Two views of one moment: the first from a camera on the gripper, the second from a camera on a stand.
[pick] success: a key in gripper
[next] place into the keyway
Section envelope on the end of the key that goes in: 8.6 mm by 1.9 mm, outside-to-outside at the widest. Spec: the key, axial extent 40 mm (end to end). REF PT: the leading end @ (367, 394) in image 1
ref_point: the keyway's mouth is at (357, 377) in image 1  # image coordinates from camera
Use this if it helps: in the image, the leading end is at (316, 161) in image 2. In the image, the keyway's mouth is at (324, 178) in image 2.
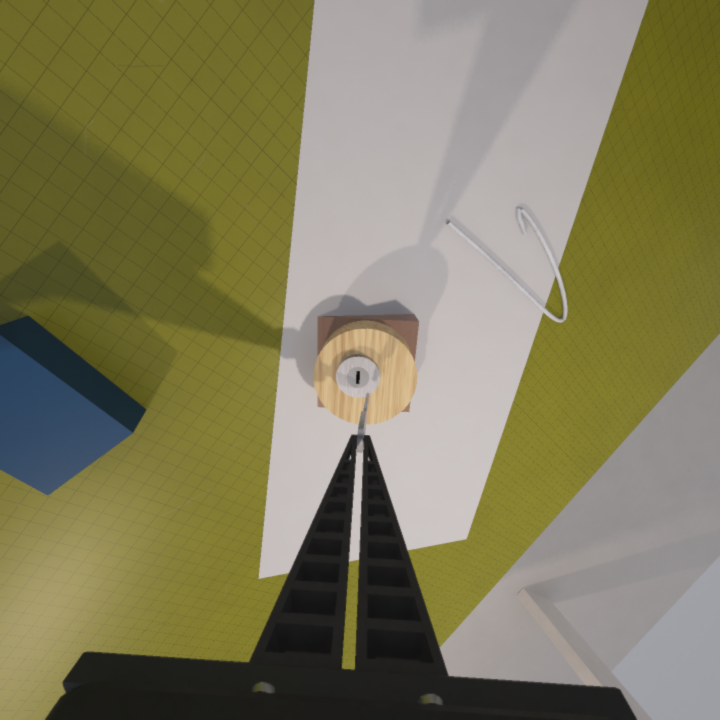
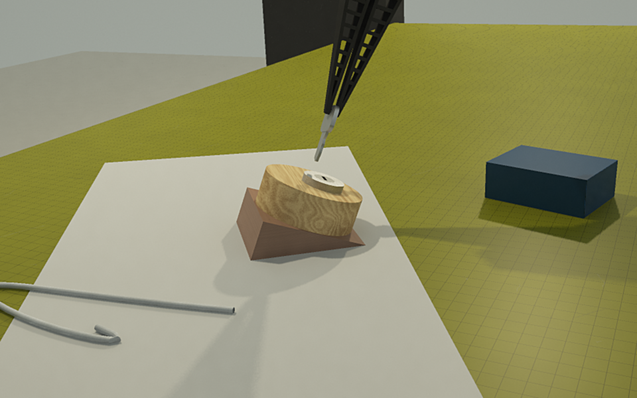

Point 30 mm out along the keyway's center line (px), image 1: (355, 398)
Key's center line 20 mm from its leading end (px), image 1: (364, 417)
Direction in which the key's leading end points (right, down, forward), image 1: [0.13, -0.59, 0.80]
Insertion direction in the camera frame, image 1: [0.03, -0.33, 0.94]
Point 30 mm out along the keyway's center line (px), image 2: (338, 136)
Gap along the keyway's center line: 8.4 mm
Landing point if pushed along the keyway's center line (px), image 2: (312, 172)
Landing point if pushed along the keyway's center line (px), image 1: (368, 388)
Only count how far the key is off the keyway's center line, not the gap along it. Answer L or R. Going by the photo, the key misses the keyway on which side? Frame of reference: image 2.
L
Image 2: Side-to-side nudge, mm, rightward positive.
8.8 mm
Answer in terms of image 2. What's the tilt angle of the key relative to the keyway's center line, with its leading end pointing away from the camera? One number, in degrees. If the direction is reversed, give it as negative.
-18
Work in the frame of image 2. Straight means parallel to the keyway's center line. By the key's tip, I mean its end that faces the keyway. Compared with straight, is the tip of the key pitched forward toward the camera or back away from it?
The tip is pitched forward toward the camera.
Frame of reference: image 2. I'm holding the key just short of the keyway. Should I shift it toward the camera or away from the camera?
I should shift it toward the camera.
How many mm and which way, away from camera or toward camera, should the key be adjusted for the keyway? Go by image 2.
4.9 mm toward the camera.
